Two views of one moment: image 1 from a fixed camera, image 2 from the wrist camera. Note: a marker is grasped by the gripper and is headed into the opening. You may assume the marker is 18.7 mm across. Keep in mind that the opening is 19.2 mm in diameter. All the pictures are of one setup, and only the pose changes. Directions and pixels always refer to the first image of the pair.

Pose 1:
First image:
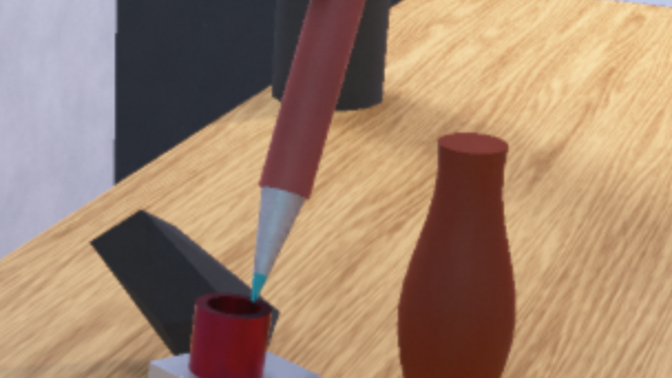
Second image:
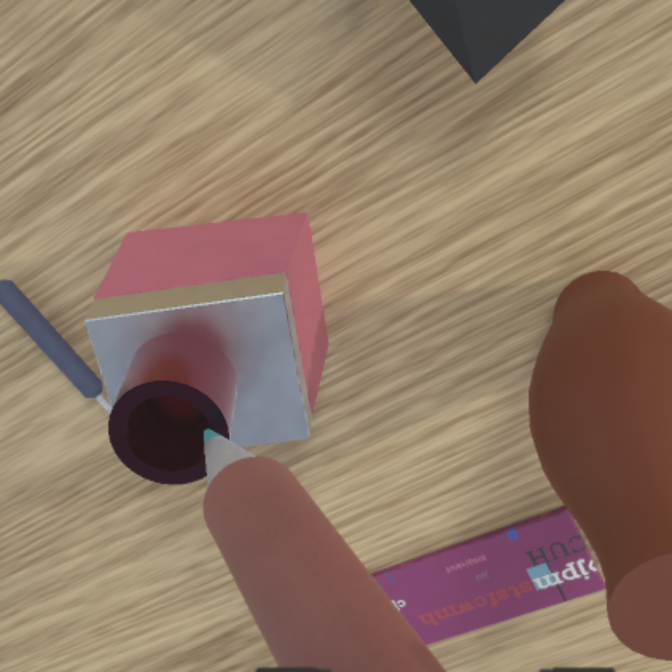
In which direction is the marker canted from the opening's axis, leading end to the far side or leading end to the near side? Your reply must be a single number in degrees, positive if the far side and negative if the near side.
-19
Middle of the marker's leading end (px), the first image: x=253, y=301
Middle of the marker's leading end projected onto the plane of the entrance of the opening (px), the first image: x=253, y=302
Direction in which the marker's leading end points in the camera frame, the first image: [-0.27, 0.96, 0.01]
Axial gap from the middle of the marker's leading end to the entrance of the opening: 0.5 mm

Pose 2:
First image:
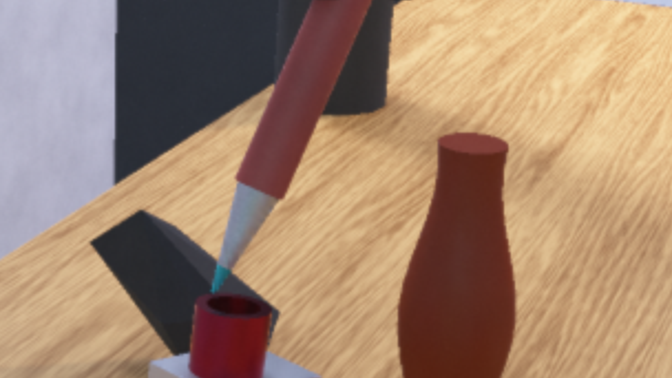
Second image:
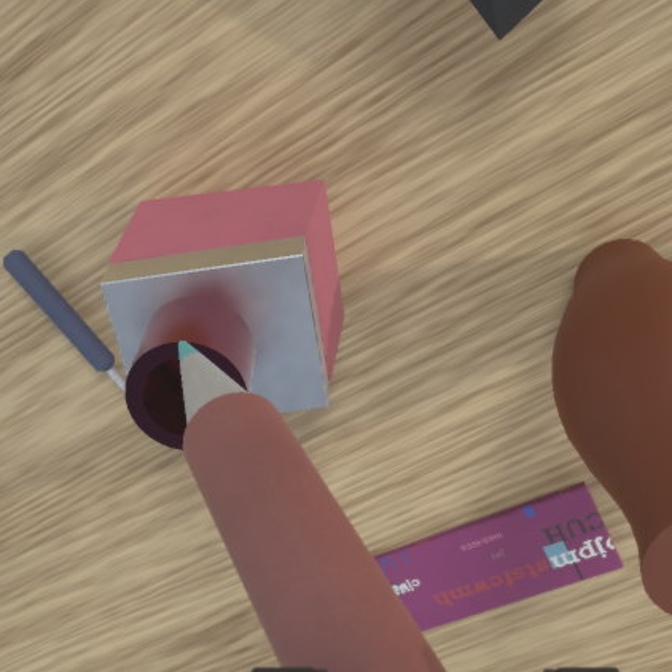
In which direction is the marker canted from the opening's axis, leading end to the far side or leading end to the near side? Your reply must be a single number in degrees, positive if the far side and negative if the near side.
-12
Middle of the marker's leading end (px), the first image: x=213, y=292
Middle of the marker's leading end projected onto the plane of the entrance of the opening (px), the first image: x=213, y=293
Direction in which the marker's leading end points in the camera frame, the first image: [-0.40, 0.91, 0.13]
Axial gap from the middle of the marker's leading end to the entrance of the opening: 0.5 mm

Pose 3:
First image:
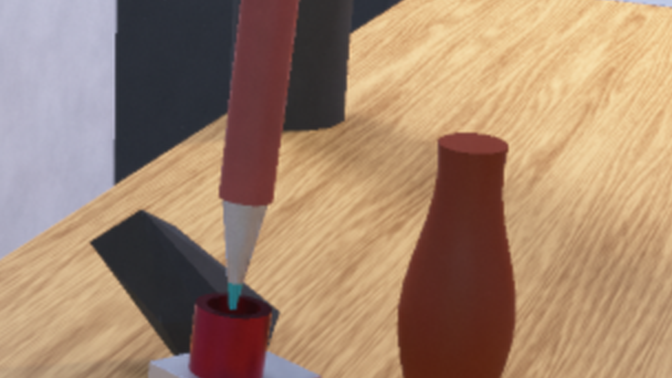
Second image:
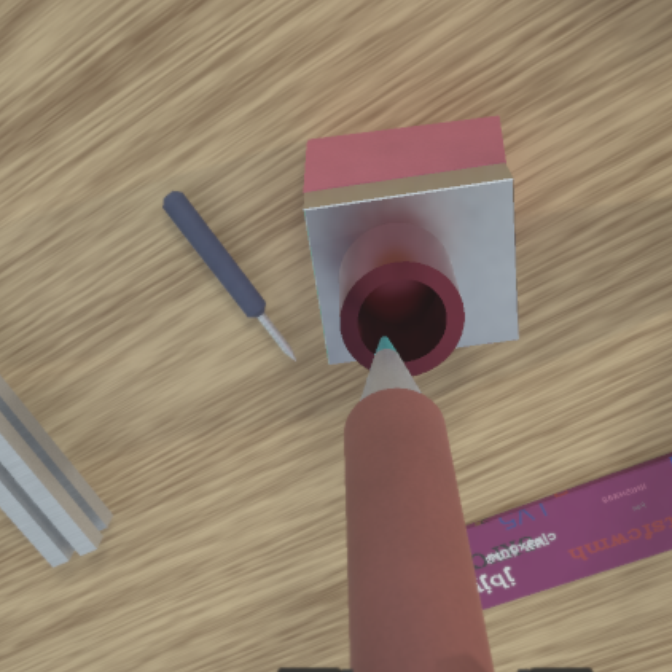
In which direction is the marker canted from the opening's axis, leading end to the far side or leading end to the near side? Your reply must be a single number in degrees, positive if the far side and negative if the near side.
0
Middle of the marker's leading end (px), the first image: x=232, y=308
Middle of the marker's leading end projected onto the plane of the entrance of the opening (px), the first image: x=232, y=310
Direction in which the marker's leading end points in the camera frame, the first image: [-0.11, 0.94, 0.33]
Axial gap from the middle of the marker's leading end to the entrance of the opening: 0.6 mm
